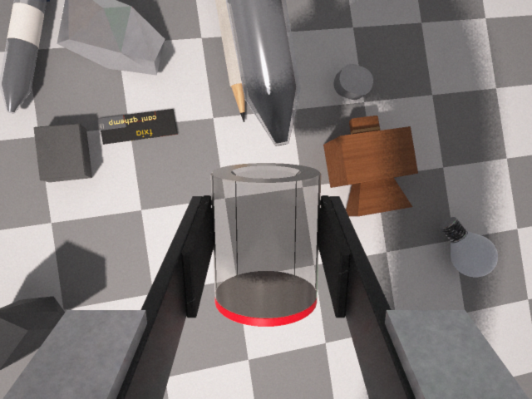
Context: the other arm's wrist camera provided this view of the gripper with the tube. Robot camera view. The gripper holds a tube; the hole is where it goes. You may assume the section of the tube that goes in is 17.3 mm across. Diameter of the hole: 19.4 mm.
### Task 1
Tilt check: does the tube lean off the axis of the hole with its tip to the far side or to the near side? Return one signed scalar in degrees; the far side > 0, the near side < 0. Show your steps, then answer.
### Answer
If it were straight, the tube would be seen about 83° from end-on
It's seen about 87° from end-on
Its back end leans 87 - 83 = 4° to the far side, so its tip points to the near side
=> -4

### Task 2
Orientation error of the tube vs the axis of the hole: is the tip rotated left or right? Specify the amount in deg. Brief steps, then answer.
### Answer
Tip at (282, 144)
30 mm back along its center line: (263, 45)
If it were straight, that would be at (283, 42)
The difference has a component of 19.0 px left
At about 3.38 px/mm, that's 19.0 / 3.38 = 5.6 mm
Its back end leans asin(5.6 / 30) = 11° that way, so its tip points right
=> Right, 11°

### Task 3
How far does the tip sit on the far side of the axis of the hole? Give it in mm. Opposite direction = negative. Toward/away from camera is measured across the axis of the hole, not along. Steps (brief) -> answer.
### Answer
Tip at (282, 144), hole at (265, 171)
Gap along the axis ≈ 8.2 mm
Pushed straight in, it lands at (281, 170)
Its miss has a component of 0.9 px to the far side
Scale that way ≈ 0.58 px/mm
Offset = 0.9 / 0.58 = 1.6 mm
=> 1.6
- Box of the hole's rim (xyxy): [235, 166, 296, 177]
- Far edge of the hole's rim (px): (266, 166)
